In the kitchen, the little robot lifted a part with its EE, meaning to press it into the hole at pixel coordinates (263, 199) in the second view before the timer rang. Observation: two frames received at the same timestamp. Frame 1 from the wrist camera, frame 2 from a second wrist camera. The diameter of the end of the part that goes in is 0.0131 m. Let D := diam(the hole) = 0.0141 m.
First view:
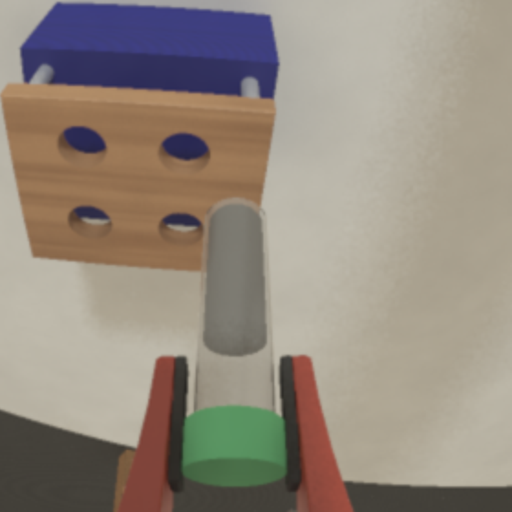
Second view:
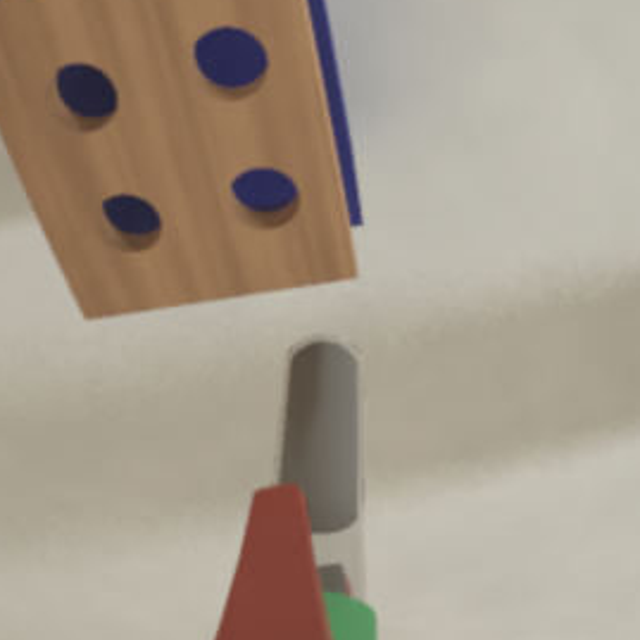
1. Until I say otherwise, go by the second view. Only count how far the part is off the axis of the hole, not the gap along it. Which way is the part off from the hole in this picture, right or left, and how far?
Right, 11.4 mm

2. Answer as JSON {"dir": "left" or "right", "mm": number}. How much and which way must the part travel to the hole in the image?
{"dir": "left", "mm": 11.4}

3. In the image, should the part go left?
Yes

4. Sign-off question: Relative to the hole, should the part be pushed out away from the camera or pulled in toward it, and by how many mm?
In toward the camera, 10.6 mm

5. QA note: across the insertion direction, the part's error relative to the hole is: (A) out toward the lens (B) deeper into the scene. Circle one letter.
B

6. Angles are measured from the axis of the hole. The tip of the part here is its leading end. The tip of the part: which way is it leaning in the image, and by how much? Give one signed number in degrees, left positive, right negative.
-3°
